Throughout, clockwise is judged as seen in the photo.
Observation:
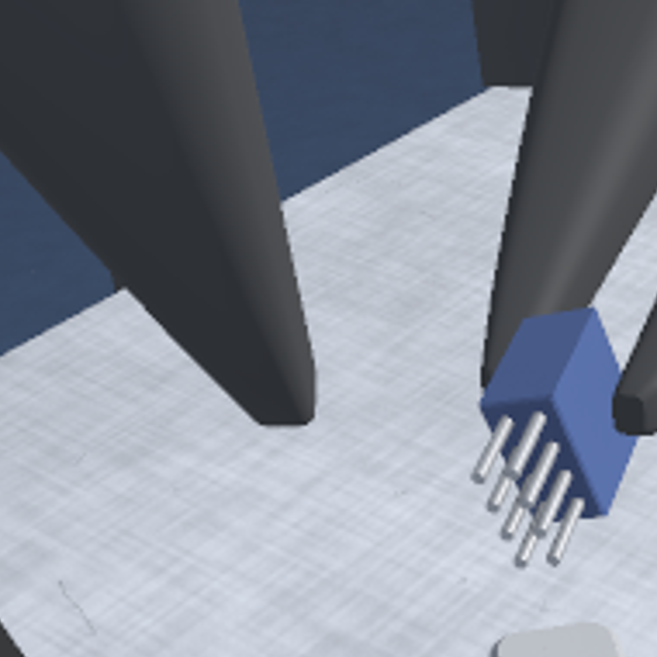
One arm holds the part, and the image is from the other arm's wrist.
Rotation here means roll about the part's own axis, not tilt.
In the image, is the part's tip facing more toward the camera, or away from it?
Toward

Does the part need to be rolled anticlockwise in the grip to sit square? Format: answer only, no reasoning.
No
